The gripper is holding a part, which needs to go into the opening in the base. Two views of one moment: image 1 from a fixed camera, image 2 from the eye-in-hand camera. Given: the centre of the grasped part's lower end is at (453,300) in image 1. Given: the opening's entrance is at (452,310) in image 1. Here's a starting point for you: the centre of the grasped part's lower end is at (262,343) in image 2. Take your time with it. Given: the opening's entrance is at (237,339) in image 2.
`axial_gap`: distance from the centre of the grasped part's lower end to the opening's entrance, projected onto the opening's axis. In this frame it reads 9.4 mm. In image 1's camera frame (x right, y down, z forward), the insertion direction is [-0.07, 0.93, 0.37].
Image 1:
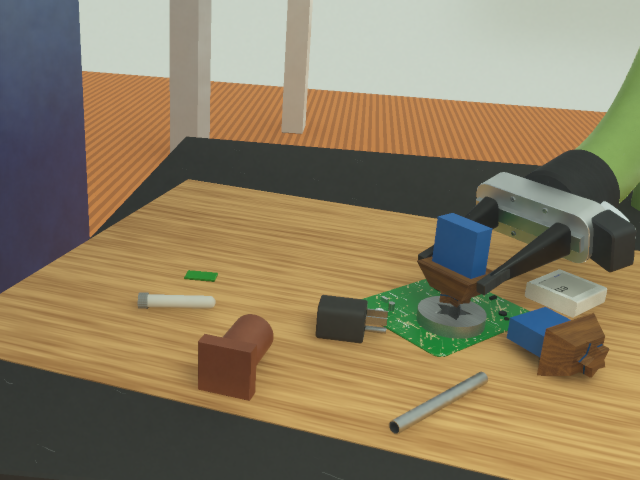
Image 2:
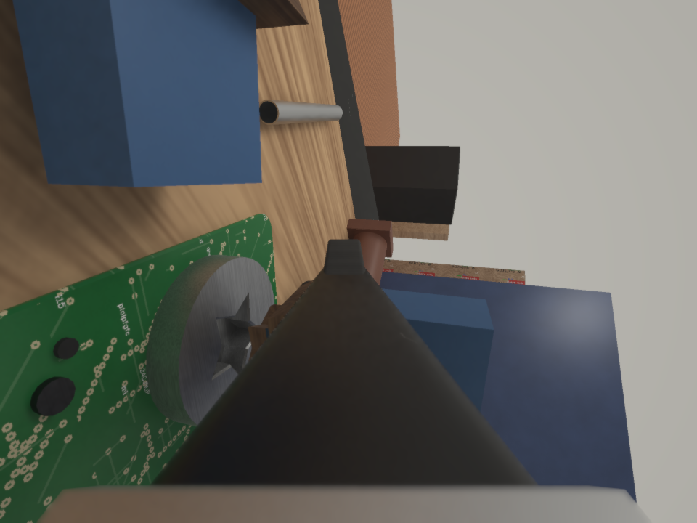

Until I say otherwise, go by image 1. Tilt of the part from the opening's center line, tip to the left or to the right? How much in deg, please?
0.0 deg
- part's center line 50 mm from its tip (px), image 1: (461,245)
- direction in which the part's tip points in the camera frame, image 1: [-0.07, 0.93, 0.37]
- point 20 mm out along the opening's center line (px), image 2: (291,347)
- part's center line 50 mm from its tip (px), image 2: (411,366)
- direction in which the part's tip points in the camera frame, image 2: [-0.96, -0.09, 0.25]
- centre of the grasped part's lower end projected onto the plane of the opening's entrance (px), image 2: (237,339)
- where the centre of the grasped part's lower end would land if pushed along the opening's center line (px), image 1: (452,310)
